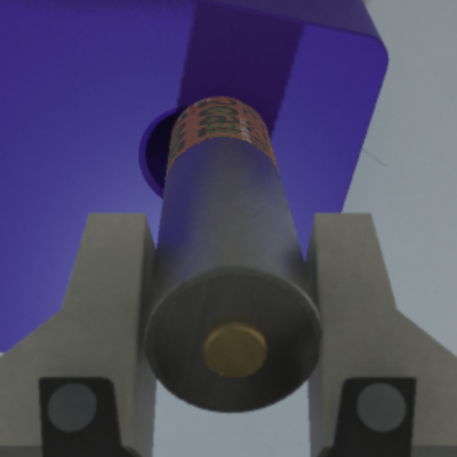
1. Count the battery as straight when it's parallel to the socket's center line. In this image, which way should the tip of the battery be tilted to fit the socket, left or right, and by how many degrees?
Right, 3.2 degrees
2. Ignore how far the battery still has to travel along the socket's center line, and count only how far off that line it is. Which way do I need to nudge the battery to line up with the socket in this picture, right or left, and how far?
Left, 4.2 mm
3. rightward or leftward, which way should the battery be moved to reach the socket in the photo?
leftward
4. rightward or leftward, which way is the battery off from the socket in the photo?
rightward
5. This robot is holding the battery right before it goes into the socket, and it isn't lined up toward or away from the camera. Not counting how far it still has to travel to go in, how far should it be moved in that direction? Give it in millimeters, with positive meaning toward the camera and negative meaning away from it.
-4.9 mm
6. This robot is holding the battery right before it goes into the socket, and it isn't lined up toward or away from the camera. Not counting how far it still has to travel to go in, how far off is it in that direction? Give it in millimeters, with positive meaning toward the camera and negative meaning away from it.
+4.9 mm
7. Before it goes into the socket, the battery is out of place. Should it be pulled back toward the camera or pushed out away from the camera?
Pushed out
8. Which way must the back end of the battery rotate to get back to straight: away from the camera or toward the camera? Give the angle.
Away from the camera, 6.7°
